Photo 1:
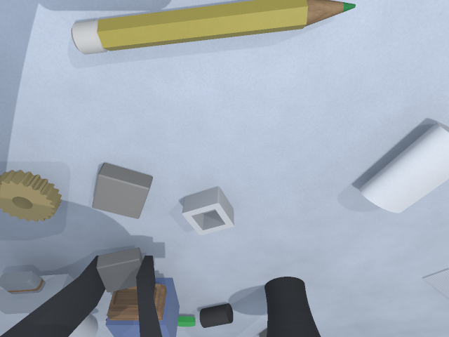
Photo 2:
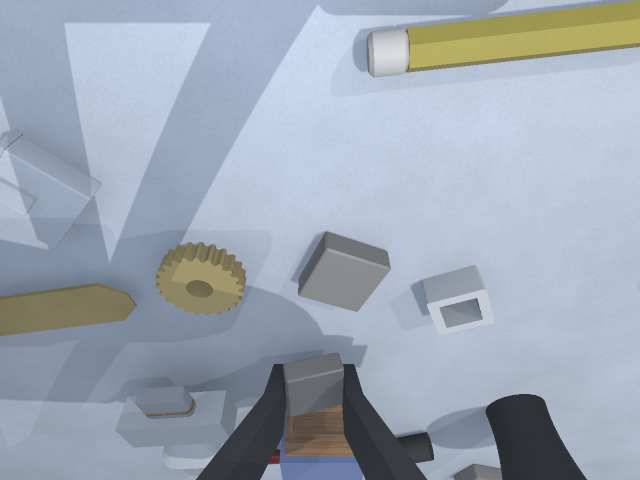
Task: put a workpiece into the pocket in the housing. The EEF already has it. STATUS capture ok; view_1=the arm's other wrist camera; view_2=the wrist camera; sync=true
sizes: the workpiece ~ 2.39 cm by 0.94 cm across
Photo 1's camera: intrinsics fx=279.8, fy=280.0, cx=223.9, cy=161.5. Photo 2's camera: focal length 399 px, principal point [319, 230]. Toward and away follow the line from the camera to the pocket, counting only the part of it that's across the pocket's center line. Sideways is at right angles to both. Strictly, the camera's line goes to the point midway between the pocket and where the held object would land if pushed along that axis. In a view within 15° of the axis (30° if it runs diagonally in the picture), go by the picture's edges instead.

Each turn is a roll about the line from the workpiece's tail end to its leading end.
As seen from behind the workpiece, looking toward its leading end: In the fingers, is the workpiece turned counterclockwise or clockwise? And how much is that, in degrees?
14° counterclockwise

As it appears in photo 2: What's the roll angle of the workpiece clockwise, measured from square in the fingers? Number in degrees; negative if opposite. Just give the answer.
-14

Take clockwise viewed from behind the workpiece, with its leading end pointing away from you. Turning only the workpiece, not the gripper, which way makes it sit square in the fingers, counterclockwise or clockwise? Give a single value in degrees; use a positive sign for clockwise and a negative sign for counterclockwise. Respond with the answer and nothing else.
14

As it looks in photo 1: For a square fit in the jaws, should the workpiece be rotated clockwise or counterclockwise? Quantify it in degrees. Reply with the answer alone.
14° clockwise
